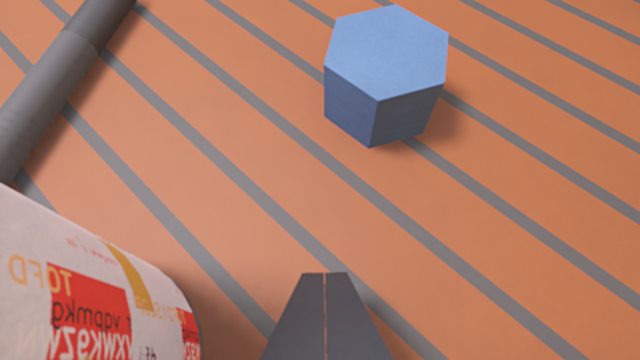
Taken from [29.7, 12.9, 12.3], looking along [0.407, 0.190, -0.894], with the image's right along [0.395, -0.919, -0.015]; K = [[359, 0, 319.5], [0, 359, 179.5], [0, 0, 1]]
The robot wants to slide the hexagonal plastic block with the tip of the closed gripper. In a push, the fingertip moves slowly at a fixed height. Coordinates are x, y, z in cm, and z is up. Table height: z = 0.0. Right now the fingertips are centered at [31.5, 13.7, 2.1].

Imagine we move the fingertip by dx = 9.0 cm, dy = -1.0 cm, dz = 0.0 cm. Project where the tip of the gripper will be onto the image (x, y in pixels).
[441, 65]

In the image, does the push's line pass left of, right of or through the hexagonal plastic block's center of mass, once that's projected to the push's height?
Right of it

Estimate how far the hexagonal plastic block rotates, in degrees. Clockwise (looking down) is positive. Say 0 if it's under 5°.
-32

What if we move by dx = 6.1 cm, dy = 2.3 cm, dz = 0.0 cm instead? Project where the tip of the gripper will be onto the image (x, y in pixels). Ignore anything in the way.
[331, 96]

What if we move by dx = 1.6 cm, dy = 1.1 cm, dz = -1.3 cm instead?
[312, 230]

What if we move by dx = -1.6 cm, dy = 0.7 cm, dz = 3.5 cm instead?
[252, 308]

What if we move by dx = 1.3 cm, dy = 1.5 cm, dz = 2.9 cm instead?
[283, 174]
